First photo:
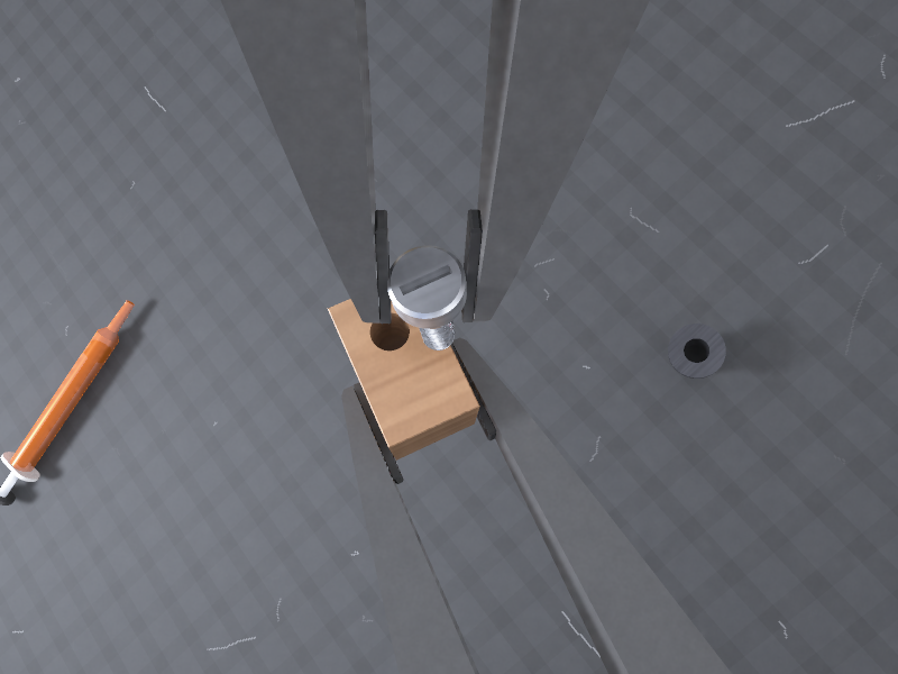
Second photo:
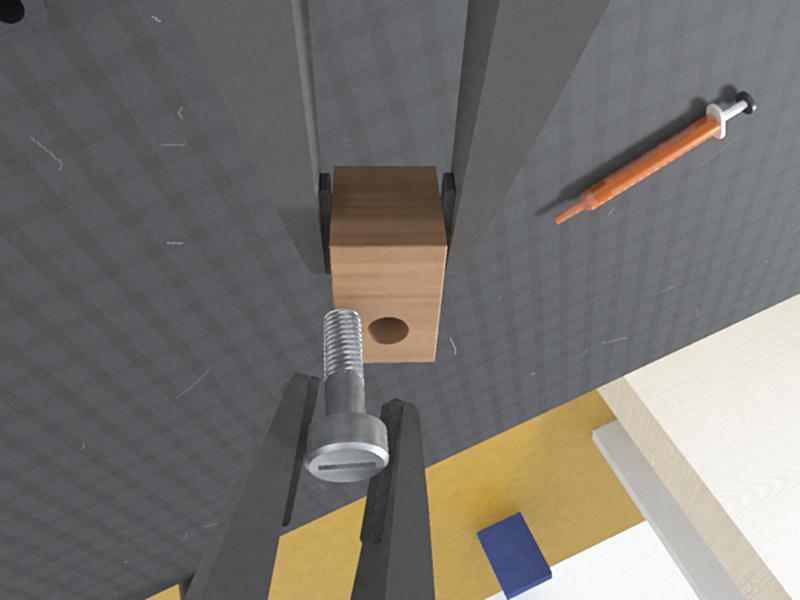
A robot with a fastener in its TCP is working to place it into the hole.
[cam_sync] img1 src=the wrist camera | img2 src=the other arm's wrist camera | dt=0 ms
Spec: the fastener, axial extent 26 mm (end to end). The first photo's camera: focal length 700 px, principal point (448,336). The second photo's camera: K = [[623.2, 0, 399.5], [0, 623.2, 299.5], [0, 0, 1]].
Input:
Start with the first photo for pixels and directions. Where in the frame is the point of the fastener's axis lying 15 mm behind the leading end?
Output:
(431,305)

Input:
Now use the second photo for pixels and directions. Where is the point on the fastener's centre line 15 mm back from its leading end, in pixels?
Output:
(344,398)

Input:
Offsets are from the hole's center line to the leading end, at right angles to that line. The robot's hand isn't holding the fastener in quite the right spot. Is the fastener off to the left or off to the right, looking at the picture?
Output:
It's off to the left.

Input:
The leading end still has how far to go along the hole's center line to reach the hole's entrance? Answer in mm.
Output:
1 mm

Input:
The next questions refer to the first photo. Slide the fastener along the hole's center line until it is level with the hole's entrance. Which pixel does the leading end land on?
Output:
(438,337)

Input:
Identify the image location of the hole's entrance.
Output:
(389,331)

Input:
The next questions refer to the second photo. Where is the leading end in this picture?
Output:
(341,318)

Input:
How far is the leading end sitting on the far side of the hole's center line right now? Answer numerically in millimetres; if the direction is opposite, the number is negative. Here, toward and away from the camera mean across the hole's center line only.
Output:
-5

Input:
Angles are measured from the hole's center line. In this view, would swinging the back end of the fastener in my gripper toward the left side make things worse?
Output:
No

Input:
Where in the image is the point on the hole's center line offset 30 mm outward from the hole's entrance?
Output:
(394,498)

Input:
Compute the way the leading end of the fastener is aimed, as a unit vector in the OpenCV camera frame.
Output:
[-0.09, -0.76, 0.64]

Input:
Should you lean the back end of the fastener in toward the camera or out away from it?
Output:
toward

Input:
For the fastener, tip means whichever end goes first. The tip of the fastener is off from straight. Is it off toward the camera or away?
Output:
toward

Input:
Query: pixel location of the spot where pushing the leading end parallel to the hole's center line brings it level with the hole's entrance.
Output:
(342,313)

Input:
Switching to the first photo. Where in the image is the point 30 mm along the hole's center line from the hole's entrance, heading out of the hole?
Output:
(374,271)

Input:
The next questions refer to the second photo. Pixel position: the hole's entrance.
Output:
(387,331)

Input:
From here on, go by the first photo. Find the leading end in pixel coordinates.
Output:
(438,335)

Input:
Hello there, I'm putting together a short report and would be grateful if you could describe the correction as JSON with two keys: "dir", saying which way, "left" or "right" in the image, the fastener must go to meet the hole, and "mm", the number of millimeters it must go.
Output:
{"dir": "left", "mm": 9}
